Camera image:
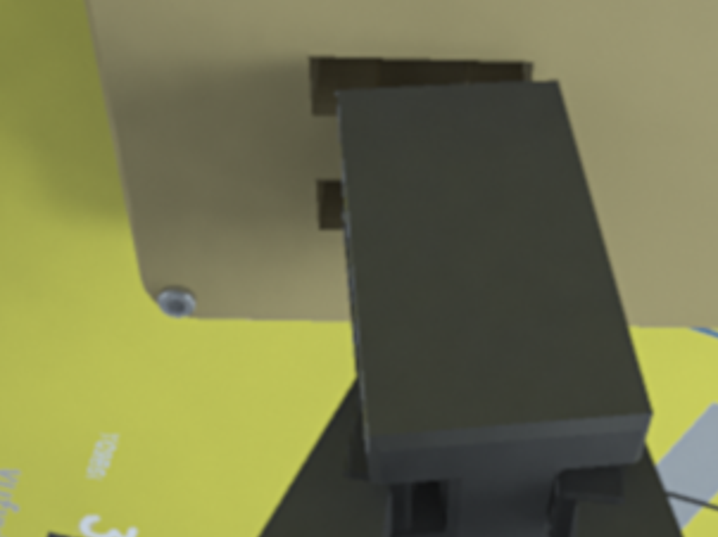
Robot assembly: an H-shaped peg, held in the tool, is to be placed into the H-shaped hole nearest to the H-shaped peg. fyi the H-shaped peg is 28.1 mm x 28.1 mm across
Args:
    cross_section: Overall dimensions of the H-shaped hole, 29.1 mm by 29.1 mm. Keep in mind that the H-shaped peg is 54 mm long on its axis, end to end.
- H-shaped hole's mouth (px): (419, 150)
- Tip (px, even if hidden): (444, 161)
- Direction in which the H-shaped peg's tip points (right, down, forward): [-0.12, -0.75, 0.65]
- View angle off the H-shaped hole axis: 36°
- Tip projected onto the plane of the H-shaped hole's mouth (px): (444, 148)
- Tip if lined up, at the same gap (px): (419, 163)

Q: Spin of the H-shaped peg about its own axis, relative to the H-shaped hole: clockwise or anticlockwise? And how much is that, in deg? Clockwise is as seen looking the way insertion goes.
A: 0°

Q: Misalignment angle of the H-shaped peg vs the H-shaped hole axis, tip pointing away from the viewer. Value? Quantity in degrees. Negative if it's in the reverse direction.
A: -6

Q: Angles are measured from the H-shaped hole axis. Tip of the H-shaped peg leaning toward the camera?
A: Yes

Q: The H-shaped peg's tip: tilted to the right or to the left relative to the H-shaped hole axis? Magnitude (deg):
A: 7° left
